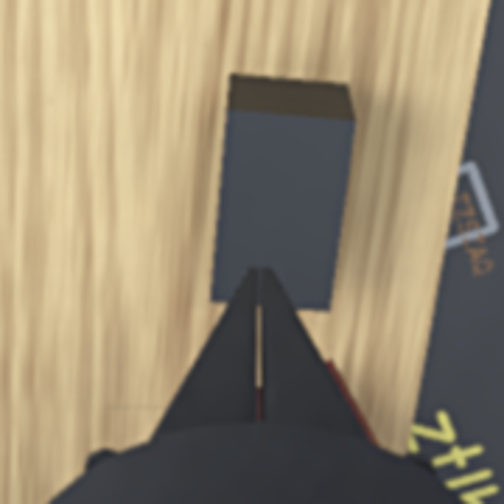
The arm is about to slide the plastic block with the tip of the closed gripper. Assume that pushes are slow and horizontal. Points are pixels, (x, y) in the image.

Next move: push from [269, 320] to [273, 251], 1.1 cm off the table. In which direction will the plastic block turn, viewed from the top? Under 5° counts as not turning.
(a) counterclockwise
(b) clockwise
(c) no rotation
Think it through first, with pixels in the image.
In the image, it goes mostly up.
The center of mass is at [279, 191]. Projected to the push's height, it's at [279, 185].
The push's line passes through the center of mass.
Pushing up, through the center of mass, slides it with almost no turn.
Answer: c
